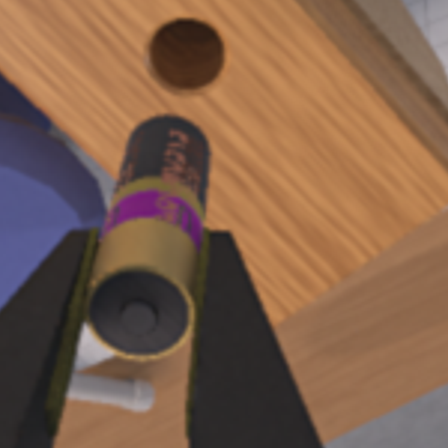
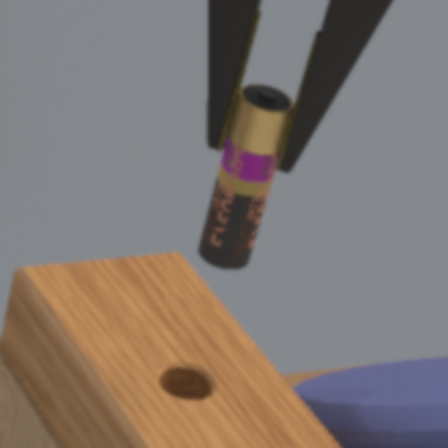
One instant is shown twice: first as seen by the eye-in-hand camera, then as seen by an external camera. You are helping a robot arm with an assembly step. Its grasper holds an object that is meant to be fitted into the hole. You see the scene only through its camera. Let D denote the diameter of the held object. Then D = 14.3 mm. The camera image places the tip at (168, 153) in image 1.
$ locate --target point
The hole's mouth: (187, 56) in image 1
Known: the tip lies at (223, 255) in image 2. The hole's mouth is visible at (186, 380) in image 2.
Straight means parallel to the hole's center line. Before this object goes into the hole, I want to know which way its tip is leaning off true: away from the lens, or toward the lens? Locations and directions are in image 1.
Away from the lens
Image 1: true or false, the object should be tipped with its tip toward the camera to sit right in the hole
true
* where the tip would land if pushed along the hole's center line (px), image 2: (187, 381)
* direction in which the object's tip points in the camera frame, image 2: [-0.30, 0.80, 0.52]
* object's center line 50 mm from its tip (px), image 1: (139, 314)
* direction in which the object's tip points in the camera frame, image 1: [0.01, -0.47, 0.88]
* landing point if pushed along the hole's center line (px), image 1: (185, 55)
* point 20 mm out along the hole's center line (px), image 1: (180, 96)
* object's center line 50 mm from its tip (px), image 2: (267, 97)
